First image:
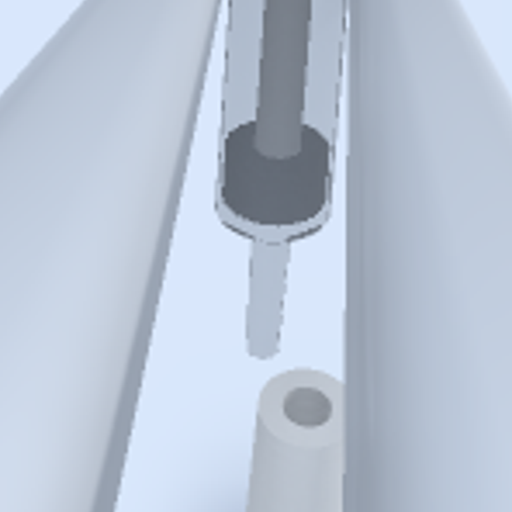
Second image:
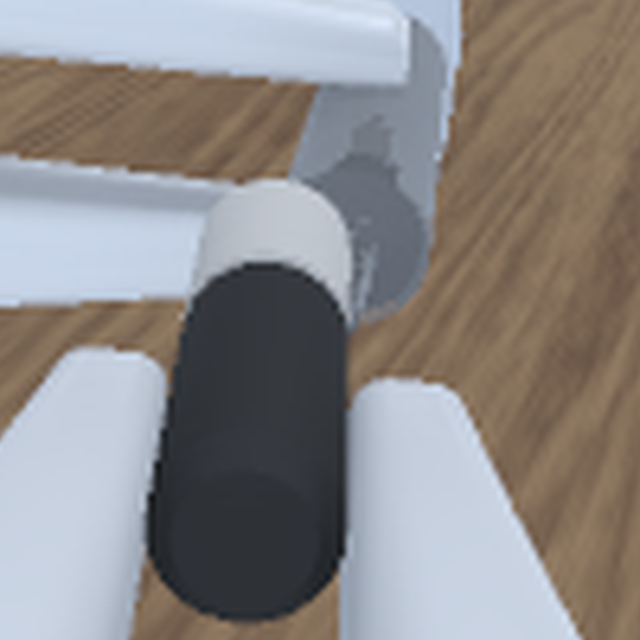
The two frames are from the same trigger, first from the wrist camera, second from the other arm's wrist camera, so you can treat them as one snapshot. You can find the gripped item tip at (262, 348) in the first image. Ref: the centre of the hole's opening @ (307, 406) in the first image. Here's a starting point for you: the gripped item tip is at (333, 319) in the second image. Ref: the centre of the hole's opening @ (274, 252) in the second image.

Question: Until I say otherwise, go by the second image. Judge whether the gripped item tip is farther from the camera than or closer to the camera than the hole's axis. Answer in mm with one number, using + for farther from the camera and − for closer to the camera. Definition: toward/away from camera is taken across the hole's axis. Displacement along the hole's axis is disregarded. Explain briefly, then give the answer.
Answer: The second image: leading end at (333, 319), hole at (274, 252)
The first image: leading end at (262, 348), hole at (307, 406)
Let g be the gap along the axis, d the offset away from the second image's camera, and s the offset to the right in the second image
s ≈ 4.7 mm
In the second image it looks -4.4 mm out along the axis: 0.34 g - 0.94 d + 0.04 s = -4.4
In the first image it looks 5.1 mm out along the axis: 0.74 g - 0.01 d + 0.68 s = 5.1
Solving: g = 2.7 mm, d = 5.8 mm
Final answer: 5.8

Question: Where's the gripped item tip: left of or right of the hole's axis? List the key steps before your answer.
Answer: Leading end at (333, 319), hole at (274, 252)
Gap along the axis ≈ 2.7 mm
Pushed straight in, it lands at (333, 333)
Its miss has a component of 63.8 px right
Scale that way ≈ 13.59 px/mm
Offset = 63.8 / 13.59 = 4.7 mm
Final answer: Right

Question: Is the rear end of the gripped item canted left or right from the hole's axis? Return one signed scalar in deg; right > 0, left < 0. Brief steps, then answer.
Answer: Leading end at (333, 319)
50 mm back along its center line: (371, 146)
If it were straight, that would be at (339, 125)
The difference has a component of 33.4 px right
At about 10.38 px/mm, that's 33.4 / 10.38 = 3.2 mm
Its rear end leans asin(3.2 / 50) = 4° that way, so its leading end points left
Final answer: 4

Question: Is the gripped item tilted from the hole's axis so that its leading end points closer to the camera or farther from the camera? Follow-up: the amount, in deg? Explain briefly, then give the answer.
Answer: Leading end at (333, 319)
50 mm back along its center line: (371, 146)
If it were straight, that would be at (339, 125)
The difference has a component of 18.0 px farther from the camera
At about 10.02 px/mm, that's 18.0 / 10.02 = 1.8 mm
Its rear end leans asin(1.8 / 50) = 2° that way, so its leading end points closer to the camera
Final answer: 2° closer

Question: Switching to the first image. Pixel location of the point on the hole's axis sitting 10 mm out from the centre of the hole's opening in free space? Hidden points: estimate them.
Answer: (316, 330)

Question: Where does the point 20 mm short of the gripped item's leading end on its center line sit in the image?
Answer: (274, 188)

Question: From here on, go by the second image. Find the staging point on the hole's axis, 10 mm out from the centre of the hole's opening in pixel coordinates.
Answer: (279, 208)

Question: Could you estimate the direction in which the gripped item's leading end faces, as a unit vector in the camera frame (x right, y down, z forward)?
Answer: [-0.08, 0.11, -0.99]

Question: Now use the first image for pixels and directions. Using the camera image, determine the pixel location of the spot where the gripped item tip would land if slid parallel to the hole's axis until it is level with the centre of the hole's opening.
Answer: (260, 368)
